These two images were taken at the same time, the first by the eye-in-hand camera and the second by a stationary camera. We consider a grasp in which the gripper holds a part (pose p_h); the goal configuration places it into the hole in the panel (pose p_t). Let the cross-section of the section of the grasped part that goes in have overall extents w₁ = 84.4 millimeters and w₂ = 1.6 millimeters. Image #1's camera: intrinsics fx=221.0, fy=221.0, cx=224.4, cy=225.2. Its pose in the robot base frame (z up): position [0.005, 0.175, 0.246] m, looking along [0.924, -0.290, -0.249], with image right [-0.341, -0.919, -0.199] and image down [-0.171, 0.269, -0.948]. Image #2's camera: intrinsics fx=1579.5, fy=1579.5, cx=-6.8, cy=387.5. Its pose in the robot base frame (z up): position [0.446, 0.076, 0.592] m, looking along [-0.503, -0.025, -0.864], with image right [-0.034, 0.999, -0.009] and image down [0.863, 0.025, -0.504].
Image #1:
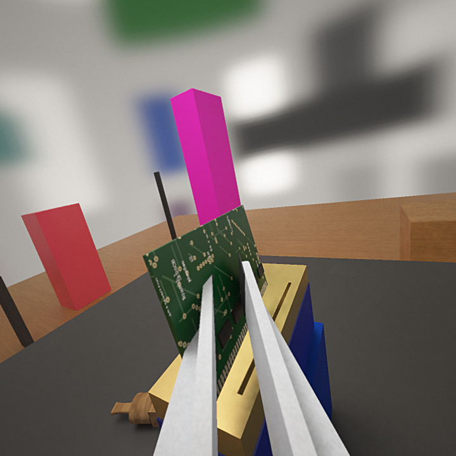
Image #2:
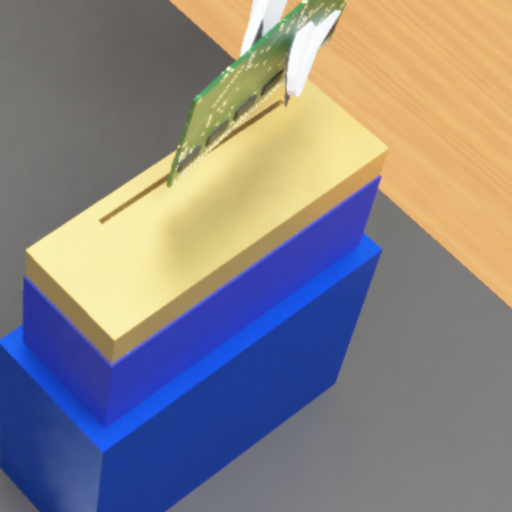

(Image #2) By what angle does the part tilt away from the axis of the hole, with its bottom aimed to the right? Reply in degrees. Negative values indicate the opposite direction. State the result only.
-5
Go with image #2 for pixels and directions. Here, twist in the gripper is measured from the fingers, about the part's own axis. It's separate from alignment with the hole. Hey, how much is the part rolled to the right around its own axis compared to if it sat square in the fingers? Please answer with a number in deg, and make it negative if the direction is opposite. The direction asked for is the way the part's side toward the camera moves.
-26
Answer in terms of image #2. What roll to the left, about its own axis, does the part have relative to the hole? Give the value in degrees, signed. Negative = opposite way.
-7
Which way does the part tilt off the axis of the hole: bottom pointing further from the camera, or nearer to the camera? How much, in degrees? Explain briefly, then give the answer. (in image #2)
If it were straight, the part would be seen about 41° from end-on
It's seen about 34° from end-on
Its tail end leans 41 - 34 = 7° nearer to the camera, so its bottom points further from the camera
=> 7° further
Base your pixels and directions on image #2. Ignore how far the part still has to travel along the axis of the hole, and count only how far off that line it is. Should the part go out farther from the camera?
No
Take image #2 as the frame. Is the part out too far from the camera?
Yes
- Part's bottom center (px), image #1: (247, 328)
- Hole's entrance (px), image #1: (271, 322)
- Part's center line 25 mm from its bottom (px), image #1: (231, 279)
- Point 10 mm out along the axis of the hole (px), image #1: (269, 306)
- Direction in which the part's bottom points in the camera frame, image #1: [0.31, 0.94, 0.13]
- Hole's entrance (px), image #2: (193, 159)
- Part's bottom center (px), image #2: (249, 111)
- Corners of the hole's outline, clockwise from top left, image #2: (101, 217), (277, 99), (282, 103), (105, 221)
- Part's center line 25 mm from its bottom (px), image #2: (265, 71)
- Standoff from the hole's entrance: 12.8 mm
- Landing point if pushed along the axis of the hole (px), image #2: (244, 135)
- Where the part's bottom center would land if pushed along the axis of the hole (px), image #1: (252, 349)
